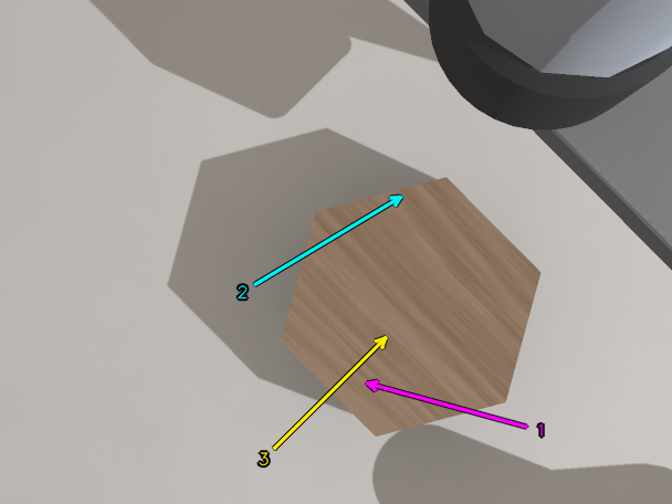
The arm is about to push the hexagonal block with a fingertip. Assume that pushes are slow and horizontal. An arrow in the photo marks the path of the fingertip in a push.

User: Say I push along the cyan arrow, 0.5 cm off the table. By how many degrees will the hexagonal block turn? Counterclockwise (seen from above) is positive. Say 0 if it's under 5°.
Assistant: -35
